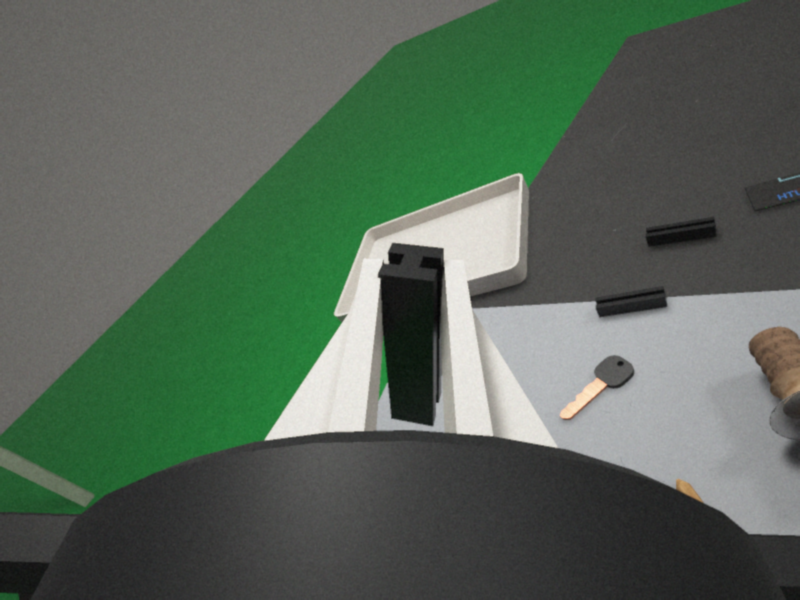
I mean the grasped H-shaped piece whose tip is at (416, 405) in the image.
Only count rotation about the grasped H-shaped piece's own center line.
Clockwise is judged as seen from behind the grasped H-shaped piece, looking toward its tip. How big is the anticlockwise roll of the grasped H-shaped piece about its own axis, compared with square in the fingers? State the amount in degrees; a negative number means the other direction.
-13

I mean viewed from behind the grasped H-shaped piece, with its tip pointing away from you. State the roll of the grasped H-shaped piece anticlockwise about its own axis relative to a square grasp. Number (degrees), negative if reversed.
-13

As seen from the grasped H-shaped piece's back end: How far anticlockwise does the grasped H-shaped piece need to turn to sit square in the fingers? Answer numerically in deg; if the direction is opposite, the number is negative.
13

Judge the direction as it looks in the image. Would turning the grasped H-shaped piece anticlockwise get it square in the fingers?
yes
